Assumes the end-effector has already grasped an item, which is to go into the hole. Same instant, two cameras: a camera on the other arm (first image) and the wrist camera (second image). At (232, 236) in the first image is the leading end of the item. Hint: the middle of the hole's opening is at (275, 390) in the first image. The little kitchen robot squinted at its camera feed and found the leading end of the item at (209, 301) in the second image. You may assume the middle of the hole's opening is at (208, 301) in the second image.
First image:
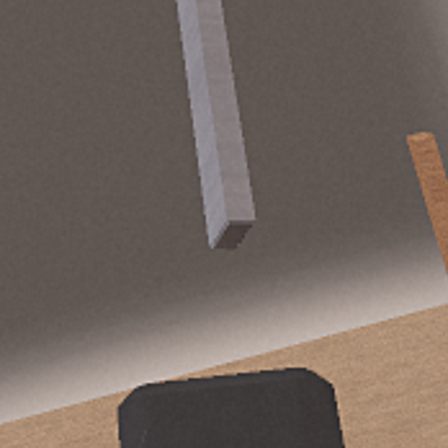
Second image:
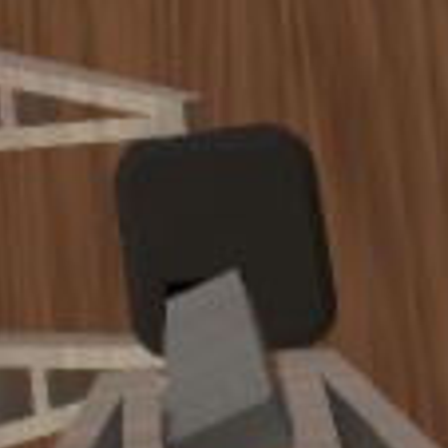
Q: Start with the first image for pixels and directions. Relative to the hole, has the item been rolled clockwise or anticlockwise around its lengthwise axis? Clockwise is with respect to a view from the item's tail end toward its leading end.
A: Anticlockwise
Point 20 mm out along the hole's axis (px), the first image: (251, 235)
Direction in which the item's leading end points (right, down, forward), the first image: [0.06, 0.81, -0.58]
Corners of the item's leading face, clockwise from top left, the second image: (166, 300), (236, 268), (252, 302), (181, 334)
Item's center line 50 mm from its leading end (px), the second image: (219, 378)
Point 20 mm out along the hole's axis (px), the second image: (211, 324)
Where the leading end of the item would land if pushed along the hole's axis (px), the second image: (206, 279)
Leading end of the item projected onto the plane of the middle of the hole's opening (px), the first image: (255, 392)

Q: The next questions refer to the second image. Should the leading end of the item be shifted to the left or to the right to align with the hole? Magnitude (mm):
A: Right, 0.2 mm
